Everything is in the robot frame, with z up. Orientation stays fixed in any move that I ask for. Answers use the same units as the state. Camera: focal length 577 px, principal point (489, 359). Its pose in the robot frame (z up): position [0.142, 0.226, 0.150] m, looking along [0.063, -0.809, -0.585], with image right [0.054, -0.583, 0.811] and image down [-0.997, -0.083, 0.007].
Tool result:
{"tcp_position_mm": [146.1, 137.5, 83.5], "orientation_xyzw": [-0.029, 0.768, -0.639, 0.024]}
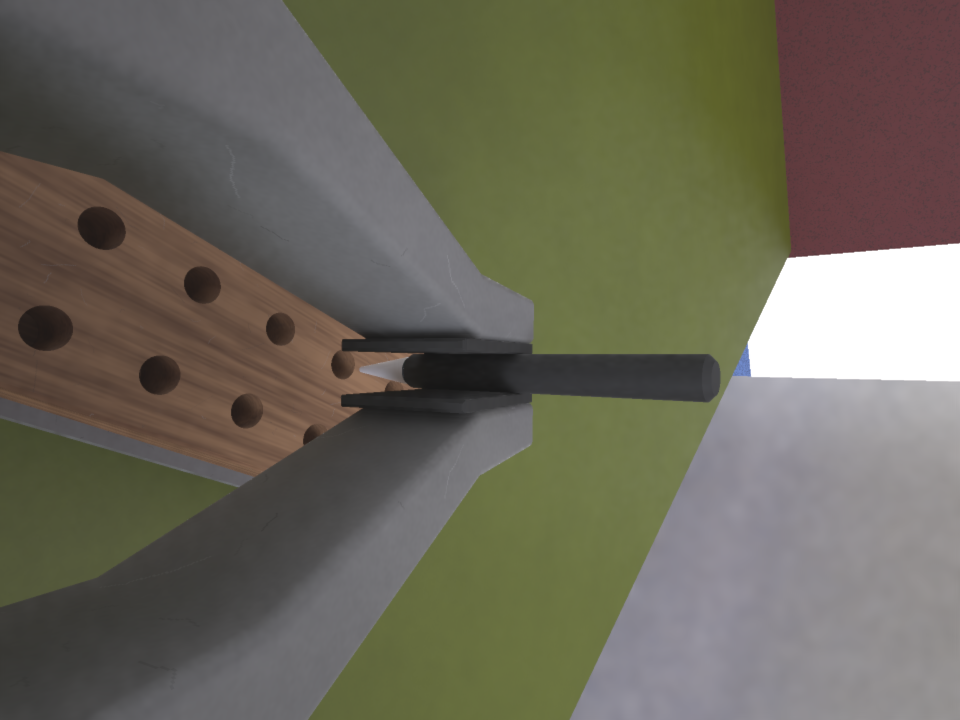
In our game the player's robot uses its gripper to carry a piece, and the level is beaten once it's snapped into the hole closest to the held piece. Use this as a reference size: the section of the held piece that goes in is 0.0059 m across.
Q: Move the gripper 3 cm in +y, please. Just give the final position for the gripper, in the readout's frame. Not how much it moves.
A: [146.1, 167.5, 83.5]

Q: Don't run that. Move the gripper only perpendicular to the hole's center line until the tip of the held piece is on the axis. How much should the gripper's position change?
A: [1.1, -0.5, 0.0]
